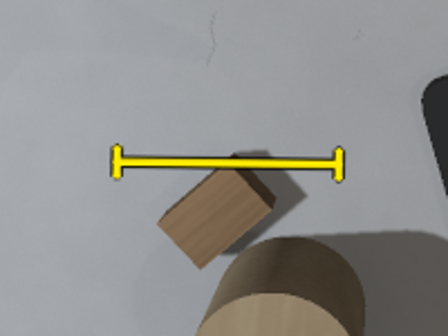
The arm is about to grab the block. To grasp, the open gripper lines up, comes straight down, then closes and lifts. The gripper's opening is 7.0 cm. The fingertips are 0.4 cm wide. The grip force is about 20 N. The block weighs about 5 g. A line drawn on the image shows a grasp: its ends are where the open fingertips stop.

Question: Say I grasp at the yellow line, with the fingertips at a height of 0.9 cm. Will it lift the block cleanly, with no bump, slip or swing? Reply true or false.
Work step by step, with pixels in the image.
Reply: Open fingertips: (116, 161) and (338, 164)
Way in: clear.
The fingers overlap it by 0.5 cm from their tips.
They only catch its edge, so the first finger pushes it aside.
Answer: false
